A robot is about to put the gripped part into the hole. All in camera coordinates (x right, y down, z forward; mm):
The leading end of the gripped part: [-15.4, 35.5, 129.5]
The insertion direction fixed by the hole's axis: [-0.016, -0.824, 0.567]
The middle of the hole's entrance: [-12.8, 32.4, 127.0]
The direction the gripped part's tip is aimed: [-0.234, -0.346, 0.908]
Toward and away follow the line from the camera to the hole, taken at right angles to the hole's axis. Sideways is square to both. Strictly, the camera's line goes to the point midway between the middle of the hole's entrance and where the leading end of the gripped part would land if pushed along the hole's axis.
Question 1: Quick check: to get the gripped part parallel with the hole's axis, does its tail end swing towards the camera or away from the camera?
away

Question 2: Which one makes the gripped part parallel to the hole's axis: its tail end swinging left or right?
left

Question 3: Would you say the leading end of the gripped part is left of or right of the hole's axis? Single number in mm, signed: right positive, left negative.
-2.2

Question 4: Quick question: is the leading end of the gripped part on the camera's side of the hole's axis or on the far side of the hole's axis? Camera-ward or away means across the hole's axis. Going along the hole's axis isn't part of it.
far side
